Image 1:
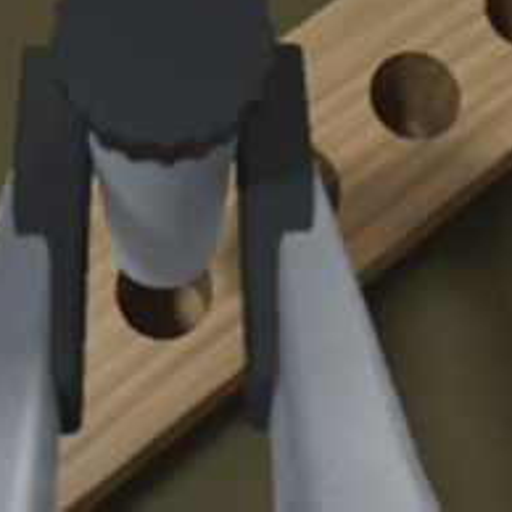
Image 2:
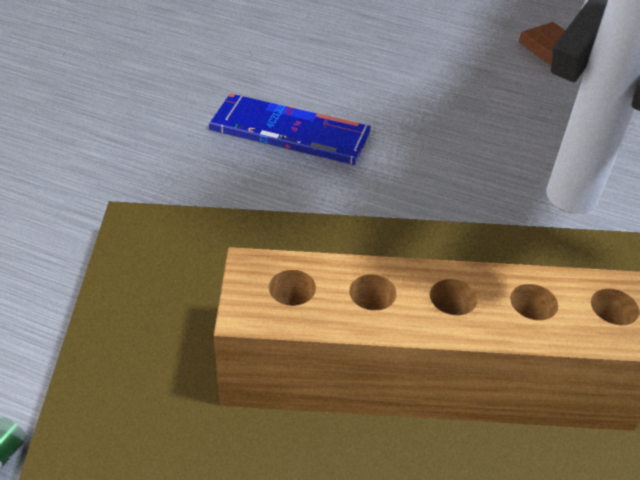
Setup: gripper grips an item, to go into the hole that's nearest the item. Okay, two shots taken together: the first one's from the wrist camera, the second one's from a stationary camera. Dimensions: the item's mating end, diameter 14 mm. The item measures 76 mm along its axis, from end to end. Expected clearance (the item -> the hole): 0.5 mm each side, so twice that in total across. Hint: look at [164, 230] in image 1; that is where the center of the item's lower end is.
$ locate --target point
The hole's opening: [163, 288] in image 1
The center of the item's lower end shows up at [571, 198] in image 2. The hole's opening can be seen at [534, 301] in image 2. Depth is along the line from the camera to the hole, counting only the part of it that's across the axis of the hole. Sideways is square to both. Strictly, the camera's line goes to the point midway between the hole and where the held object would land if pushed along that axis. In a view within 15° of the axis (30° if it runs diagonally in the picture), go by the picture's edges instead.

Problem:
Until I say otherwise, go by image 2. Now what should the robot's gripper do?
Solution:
It's lined up and straight, so push it straight in.
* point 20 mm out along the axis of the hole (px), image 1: [164, 265]
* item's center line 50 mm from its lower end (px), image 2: [629, 38]
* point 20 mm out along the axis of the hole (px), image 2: [549, 258]
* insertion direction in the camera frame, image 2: [-0.04, 0.69, 0.72]
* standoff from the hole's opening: 44.1 mm
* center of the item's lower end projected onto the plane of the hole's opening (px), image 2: [534, 301]
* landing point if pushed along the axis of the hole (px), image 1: [163, 289]
